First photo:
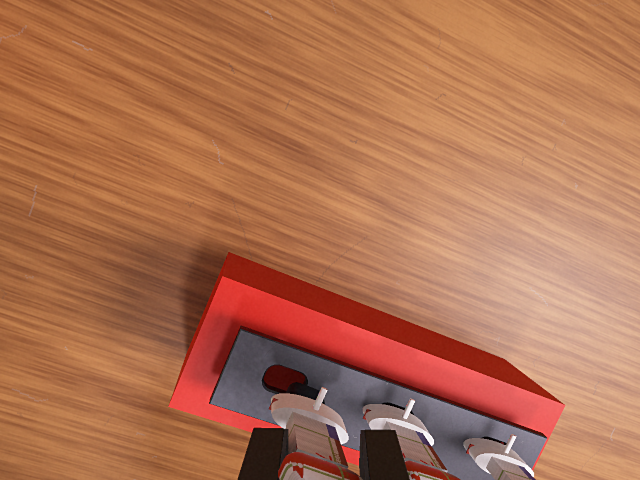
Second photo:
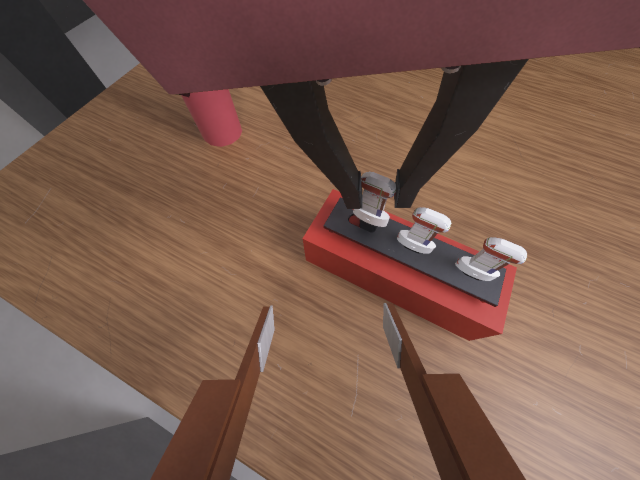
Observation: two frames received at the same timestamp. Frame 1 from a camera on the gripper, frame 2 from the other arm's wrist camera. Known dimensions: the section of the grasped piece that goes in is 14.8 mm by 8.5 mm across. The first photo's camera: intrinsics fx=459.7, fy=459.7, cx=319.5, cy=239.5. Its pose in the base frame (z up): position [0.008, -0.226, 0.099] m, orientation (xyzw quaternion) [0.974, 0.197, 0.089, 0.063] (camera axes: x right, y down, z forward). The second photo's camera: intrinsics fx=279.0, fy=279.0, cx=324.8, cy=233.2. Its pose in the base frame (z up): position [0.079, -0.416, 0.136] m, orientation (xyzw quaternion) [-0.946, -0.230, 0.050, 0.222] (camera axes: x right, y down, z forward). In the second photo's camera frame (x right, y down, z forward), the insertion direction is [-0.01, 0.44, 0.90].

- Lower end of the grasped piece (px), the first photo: [304, 395]
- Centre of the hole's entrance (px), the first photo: [285, 381]
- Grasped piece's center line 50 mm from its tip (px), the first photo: [320, 471]
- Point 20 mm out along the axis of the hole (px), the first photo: [289, 407]
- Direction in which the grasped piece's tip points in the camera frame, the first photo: [-0.13, -0.12, 0.98]
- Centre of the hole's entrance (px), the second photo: [358, 220]
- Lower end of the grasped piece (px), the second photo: [367, 226]
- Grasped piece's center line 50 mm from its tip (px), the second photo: [376, 189]
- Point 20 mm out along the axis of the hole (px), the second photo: [361, 208]
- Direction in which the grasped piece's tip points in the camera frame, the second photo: [0.01, 0.48, 0.88]
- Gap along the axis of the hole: 0.0007 m
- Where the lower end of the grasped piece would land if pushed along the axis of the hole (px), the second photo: [367, 226]
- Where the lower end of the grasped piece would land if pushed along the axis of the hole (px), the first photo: [303, 394]

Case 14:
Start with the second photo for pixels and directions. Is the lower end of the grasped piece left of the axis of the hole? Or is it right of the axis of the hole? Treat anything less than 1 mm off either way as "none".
Right

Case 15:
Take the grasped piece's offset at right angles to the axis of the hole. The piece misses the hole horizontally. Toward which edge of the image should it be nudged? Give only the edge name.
left

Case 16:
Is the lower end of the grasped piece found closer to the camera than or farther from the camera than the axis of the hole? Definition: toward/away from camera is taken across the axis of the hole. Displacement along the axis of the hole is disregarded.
Closer

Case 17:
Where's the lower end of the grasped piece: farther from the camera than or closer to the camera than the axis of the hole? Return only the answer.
Closer

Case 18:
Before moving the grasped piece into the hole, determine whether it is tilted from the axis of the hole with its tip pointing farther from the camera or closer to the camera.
Closer

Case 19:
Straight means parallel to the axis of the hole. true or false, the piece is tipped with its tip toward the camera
true

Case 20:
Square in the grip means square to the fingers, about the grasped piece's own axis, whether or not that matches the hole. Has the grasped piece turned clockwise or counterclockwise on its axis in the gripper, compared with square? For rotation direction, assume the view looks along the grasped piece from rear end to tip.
Clockwise

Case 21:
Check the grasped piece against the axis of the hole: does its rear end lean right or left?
Left

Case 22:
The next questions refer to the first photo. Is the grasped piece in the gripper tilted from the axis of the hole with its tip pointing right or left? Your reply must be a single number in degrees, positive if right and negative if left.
1

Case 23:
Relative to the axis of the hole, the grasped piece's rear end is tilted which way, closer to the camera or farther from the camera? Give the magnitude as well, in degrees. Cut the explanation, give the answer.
Closer, 3 degrees

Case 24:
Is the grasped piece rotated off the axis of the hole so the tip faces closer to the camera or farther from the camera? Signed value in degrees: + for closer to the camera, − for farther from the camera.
-3

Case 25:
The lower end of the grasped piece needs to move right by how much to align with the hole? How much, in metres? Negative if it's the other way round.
-0.0063
